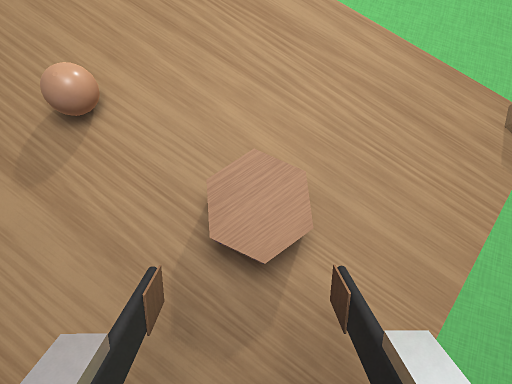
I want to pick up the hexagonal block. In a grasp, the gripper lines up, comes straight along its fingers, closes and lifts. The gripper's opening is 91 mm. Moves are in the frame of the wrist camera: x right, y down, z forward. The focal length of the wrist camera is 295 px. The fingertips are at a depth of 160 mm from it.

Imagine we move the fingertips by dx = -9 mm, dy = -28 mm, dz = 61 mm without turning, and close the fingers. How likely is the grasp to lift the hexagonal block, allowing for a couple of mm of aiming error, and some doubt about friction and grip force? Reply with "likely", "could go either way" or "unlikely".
unlikely

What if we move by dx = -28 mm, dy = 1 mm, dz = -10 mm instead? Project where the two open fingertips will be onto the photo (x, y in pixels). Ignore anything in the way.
[100, 291] and [281, 290]

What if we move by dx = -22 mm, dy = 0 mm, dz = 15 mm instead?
[134, 275] and [288, 274]

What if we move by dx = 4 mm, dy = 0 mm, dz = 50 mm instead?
[191, 261] and [319, 261]

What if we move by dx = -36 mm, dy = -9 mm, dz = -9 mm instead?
[85, 270] and [264, 270]

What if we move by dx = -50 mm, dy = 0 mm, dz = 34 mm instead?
[102, 267] and [242, 266]

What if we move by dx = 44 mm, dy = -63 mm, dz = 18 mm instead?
[246, 168] and [396, 169]

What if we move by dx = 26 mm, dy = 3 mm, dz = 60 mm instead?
[222, 262] and [345, 261]

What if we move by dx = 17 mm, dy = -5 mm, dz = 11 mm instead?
[197, 268] and [355, 267]
